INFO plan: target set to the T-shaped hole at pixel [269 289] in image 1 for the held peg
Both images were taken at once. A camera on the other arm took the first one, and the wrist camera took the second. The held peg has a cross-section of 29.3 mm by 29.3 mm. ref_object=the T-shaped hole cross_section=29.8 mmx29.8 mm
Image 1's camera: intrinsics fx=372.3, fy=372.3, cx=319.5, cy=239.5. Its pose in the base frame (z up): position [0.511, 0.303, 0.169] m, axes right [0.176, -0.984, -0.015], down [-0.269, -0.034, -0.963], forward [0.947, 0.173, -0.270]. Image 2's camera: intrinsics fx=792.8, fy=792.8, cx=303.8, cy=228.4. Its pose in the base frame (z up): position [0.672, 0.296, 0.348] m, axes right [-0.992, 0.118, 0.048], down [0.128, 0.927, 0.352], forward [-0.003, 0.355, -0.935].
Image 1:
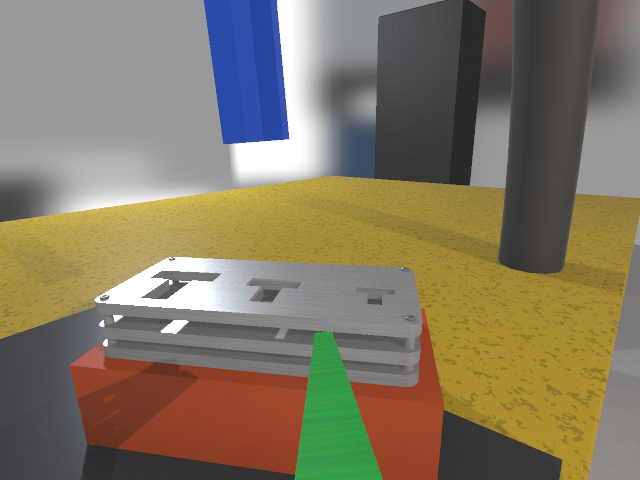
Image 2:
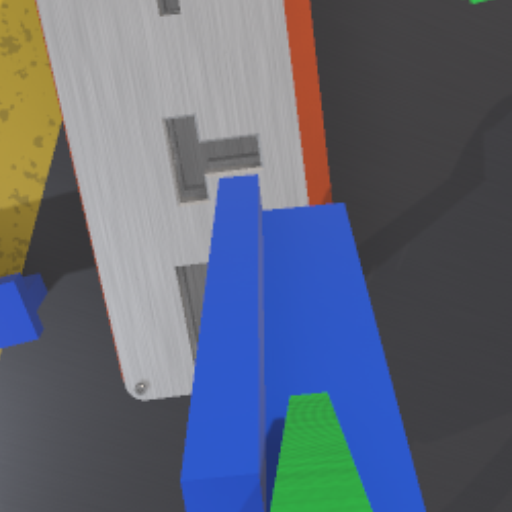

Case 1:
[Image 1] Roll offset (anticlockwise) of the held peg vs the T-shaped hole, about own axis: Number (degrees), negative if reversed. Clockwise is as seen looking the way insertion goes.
-2

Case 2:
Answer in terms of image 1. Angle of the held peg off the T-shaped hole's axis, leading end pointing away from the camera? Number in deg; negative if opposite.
-1

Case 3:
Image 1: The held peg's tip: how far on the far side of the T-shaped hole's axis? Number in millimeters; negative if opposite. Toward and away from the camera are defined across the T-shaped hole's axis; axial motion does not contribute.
-21.5

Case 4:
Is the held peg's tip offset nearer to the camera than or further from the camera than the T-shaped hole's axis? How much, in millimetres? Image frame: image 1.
Nearer, 21.5 mm

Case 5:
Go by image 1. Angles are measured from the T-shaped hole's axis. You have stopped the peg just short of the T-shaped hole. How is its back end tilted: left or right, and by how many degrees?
Left, 3°

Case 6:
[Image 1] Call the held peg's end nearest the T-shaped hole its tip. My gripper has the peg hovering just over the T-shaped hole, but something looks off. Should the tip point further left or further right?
Further left.
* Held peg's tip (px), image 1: (248, 142)
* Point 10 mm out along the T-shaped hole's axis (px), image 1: (268, 273)
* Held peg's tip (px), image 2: (286, 228)
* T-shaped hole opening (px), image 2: (215, 157)
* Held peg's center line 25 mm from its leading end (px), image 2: (289, 274)
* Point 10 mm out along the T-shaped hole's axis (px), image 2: (214, 165)
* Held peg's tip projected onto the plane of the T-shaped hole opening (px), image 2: (279, 144)
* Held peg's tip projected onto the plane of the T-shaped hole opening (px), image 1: (259, 307)
